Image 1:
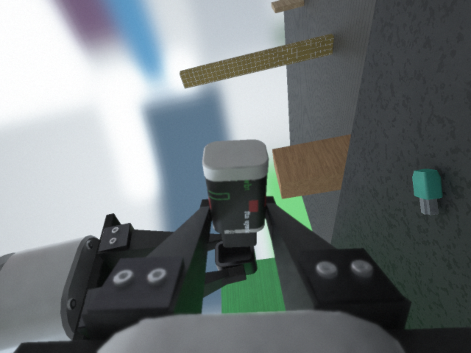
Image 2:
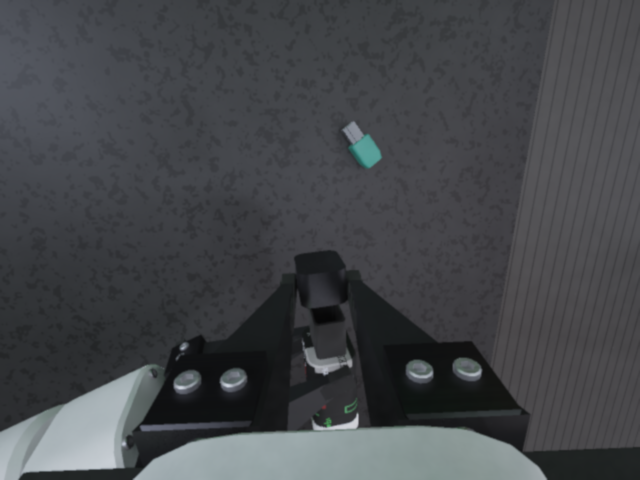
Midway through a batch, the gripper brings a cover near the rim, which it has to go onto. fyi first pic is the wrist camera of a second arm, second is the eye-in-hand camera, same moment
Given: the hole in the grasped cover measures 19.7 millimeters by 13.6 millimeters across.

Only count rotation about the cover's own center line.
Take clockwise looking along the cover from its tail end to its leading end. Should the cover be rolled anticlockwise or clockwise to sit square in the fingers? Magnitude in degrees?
7° clockwise
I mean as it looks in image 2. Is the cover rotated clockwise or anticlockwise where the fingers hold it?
Anticlockwise
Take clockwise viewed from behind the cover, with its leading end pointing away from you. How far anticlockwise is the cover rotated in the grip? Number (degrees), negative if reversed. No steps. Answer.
7
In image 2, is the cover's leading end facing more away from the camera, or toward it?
Away
